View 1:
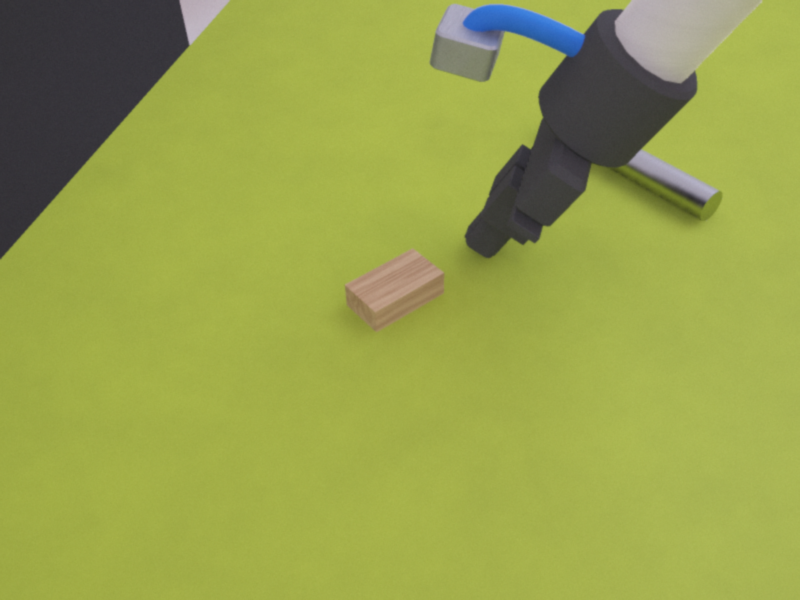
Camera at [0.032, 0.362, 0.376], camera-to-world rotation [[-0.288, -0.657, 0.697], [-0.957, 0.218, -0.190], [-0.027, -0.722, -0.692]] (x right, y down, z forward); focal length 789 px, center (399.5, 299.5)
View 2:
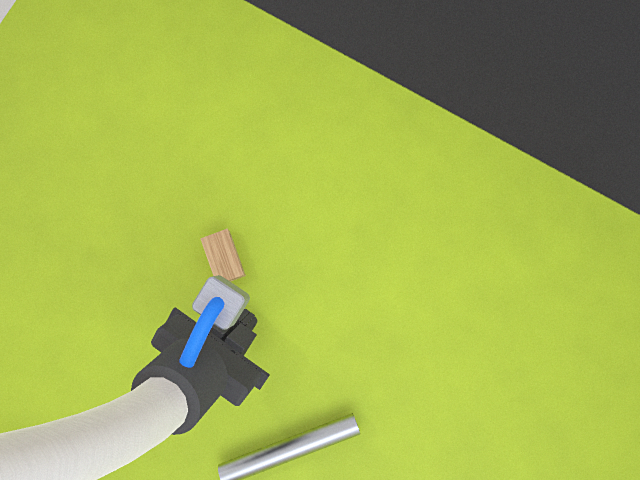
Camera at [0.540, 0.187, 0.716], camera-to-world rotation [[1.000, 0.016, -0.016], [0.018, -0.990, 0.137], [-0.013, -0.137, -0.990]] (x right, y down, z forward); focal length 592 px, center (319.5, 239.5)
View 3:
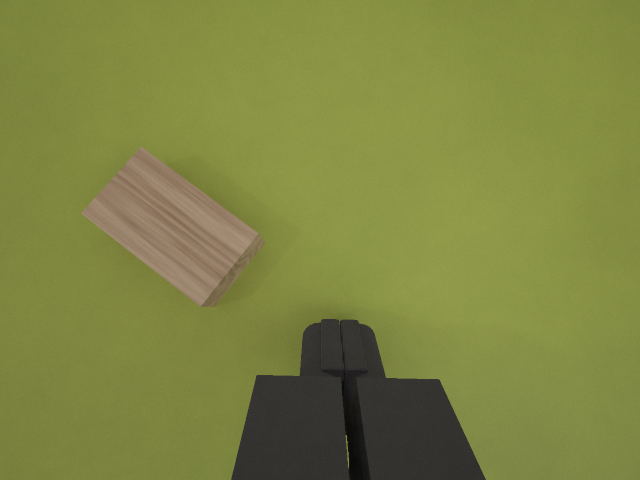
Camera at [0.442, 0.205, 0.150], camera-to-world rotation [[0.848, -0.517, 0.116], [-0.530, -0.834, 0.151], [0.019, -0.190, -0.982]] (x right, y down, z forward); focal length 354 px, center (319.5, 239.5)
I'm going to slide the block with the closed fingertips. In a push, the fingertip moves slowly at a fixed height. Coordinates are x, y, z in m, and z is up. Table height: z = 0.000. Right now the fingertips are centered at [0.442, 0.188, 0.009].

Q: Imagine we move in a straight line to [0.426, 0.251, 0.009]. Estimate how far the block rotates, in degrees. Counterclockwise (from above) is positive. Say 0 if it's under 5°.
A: 14

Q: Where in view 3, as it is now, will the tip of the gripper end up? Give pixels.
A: [219, 233]
